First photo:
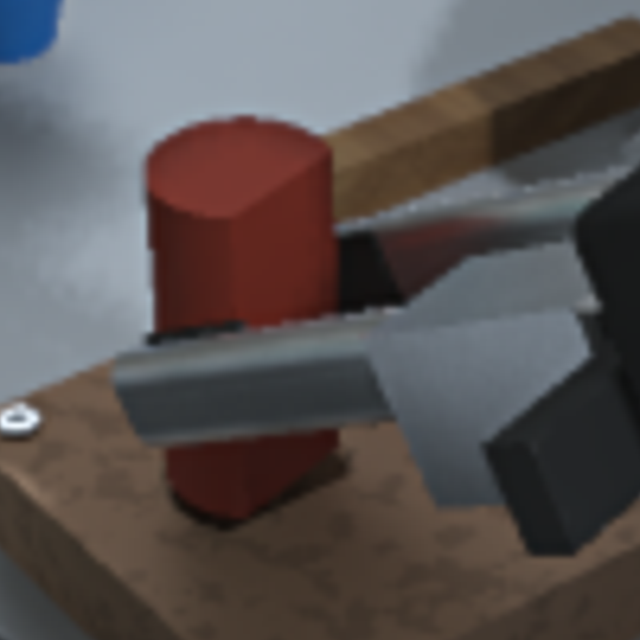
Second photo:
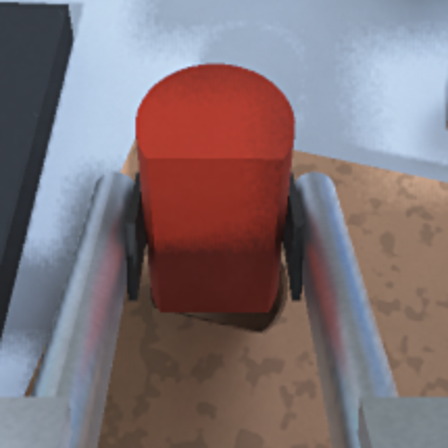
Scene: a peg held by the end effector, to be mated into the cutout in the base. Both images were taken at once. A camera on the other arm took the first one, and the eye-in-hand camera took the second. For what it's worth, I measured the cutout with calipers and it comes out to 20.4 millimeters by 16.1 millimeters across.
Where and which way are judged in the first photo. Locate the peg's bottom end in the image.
x=254, y=462

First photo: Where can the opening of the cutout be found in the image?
x=257, y=473

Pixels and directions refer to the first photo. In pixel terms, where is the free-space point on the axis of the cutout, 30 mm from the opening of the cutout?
x=244, y=248

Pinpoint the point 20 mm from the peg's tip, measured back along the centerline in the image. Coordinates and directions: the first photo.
x=247, y=315

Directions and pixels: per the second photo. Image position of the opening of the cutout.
x=219, y=283

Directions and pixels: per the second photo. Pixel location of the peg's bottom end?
x=214, y=278

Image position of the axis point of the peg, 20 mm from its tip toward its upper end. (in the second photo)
x=214, y=205

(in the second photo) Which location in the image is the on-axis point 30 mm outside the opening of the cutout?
x=220, y=169

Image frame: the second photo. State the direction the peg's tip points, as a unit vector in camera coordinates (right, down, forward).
[0.00, 0.71, 0.71]

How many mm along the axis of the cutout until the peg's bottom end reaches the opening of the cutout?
2 mm

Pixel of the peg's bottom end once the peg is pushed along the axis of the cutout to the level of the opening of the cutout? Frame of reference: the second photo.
x=214, y=285

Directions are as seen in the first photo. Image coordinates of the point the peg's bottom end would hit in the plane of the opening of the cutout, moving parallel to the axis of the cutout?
x=255, y=477

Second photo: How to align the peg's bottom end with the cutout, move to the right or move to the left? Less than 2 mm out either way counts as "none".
none

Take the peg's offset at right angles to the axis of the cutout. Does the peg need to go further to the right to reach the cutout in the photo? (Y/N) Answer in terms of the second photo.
Y

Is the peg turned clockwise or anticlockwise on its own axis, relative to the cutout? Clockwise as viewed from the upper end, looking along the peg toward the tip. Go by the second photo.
anticlockwise

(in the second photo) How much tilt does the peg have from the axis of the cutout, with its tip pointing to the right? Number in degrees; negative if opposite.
-0.2

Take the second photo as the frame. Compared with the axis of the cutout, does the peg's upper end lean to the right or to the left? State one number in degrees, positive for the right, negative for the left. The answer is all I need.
0.2

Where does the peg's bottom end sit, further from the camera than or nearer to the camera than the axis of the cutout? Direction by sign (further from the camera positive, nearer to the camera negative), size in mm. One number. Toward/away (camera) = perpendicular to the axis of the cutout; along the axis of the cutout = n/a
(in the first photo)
-1

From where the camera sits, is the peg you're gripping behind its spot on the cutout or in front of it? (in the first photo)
In front
